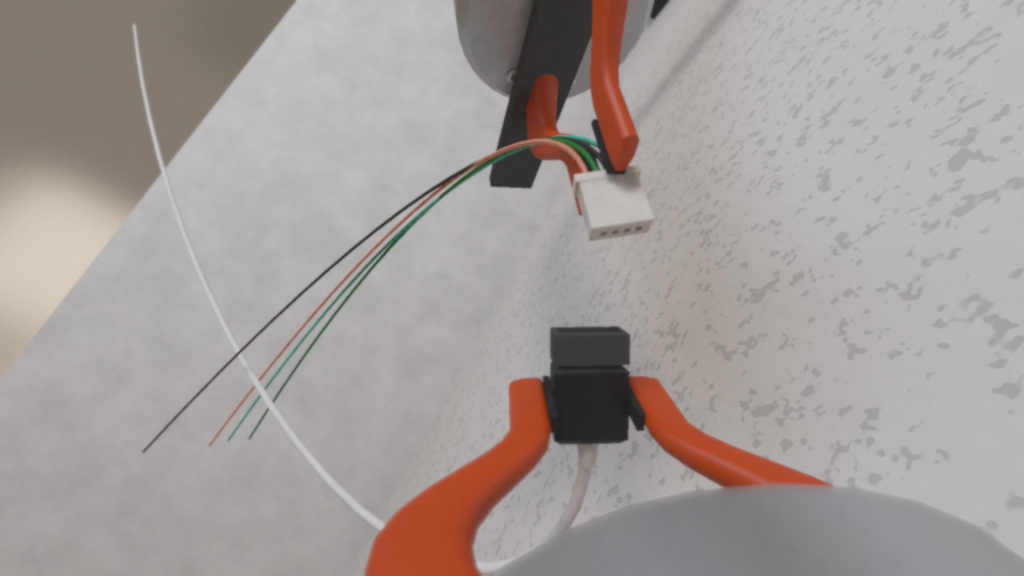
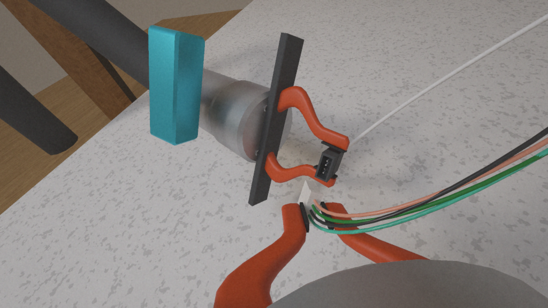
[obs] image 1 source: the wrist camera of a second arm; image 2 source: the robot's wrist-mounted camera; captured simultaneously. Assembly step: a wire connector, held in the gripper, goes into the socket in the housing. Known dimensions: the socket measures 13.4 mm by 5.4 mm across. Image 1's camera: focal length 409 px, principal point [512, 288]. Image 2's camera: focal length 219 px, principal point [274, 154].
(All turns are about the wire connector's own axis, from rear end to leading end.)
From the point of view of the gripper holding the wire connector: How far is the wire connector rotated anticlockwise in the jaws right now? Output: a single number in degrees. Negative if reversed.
-16.4
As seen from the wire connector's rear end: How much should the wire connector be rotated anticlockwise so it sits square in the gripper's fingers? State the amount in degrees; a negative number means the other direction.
16.4
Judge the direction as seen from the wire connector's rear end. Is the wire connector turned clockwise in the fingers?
Yes
